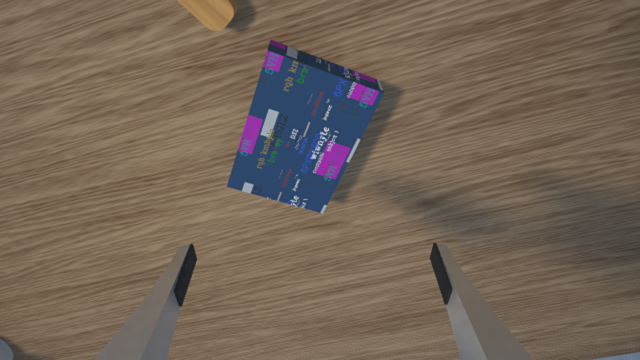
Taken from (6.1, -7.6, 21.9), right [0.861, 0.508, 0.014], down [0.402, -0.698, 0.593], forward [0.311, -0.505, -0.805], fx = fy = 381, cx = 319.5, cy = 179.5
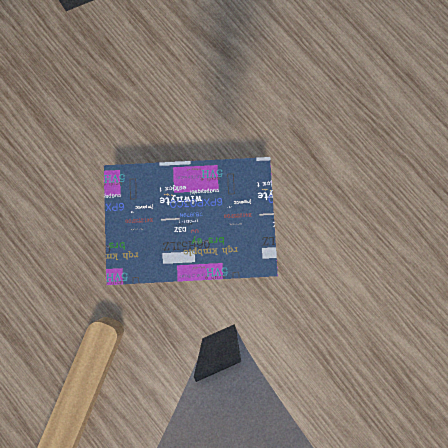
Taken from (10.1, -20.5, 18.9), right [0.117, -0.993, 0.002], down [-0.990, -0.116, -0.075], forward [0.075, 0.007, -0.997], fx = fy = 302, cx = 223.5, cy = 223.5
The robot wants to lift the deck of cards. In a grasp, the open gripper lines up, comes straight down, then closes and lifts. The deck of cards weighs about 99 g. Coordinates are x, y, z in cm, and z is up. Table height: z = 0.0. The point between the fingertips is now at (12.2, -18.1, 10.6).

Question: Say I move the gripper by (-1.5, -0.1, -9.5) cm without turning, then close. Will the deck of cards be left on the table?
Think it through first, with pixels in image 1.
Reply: Open fingertips: (210, 128) and (373, 128)
Their height above the table: 1.1 cm
Way in: clear.
The fingers overlap it by 0.8 cm from their tips.
Width at the pads: 7.4 cm
Once gripped, the pads press on it about 20° from head-on.
Weight: about 99 g
Center of mass: (299, 136), 0.6 cm horizontally from the middle of where it's gripped
The pads can hold that.
Answer: No.
